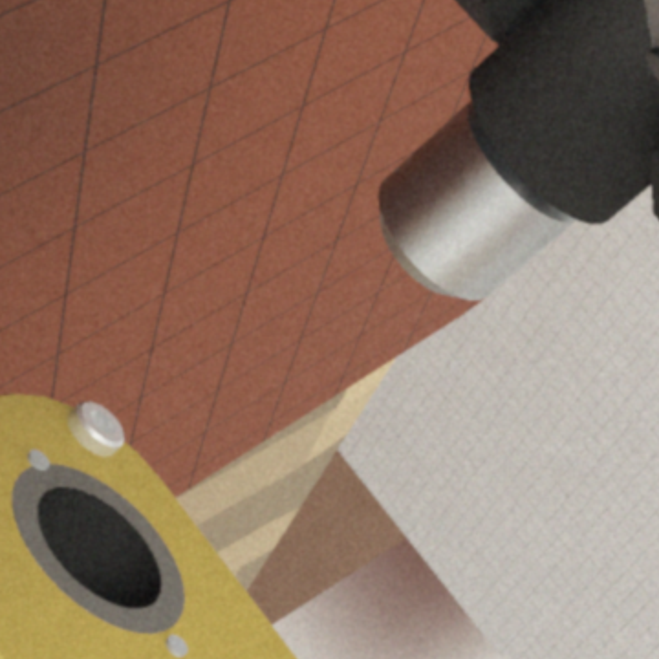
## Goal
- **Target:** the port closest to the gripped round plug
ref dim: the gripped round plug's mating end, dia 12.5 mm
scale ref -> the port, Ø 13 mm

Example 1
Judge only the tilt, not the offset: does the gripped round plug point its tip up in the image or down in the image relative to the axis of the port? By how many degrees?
Up, 3°

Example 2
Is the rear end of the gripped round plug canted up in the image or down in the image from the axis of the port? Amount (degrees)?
Down, 3°

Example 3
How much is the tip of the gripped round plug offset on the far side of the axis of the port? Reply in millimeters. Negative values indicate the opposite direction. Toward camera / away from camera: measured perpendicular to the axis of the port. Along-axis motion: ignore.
3.1

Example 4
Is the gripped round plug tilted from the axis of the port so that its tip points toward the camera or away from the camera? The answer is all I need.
Away

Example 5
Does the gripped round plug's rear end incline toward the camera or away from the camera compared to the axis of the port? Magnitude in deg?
Toward, 9°

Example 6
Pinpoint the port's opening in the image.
(100, 547)

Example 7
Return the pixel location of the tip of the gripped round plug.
(421, 251)

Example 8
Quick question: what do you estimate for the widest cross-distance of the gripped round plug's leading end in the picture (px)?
108 px

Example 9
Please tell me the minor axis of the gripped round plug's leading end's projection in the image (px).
48 px

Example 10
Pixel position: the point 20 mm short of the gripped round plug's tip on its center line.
(597, 95)

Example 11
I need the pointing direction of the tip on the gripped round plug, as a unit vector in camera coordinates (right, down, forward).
[-0.70, 0.59, 0.39]

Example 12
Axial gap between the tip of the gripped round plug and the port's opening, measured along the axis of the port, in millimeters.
37.0 mm

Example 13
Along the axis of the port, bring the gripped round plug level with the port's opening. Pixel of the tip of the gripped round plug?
(122, 543)

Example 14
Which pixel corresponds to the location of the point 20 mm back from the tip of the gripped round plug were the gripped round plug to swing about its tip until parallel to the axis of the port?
(597, 78)

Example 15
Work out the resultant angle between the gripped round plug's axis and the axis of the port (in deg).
10°
